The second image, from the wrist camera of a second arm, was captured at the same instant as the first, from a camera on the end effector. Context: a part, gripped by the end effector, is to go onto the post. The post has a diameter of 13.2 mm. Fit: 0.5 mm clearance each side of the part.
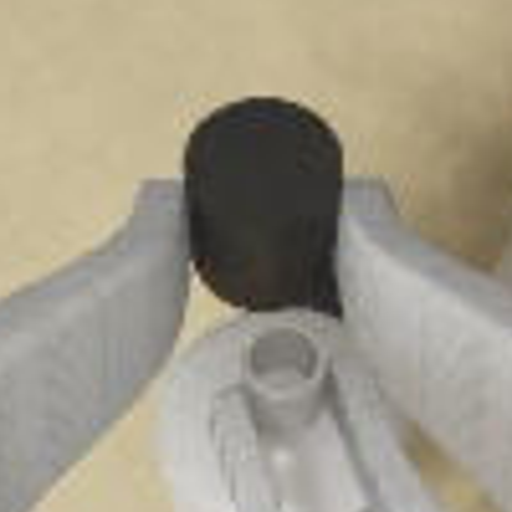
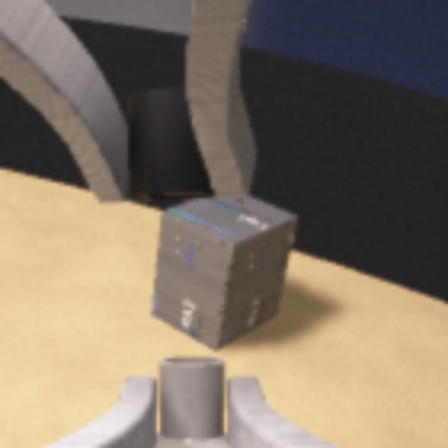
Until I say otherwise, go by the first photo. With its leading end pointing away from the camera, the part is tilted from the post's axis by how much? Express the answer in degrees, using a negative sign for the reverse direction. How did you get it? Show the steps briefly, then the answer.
If it were straight, the part would be seen about 33° from end-on
It's seen about 31° from end-on
Its tail end leans 33 - 31 = 2° toward the camera, so its leading end points away from the camera
Answer: 2

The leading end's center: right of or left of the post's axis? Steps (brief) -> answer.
Leading end at [264, 251], post at [283, 359]
Gap along the axis ≈ 32.3 mm
Pushed straight on, it lands at [264, 366]
Its miss has a component of 18.6 px left
Scale that way ≈ 6.57 px/mm
Offset = 18.6 / 6.57 = 2.8 mm
Answer: Left
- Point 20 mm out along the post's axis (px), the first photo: [285, 291]
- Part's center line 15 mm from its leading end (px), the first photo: [263, 185]
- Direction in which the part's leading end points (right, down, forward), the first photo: [0.01, 0.51, 0.86]
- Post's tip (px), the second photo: [192, 360]
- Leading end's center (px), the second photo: [176, 197]
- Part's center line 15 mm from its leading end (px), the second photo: [175, 122]
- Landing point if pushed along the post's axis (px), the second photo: [176, 360]
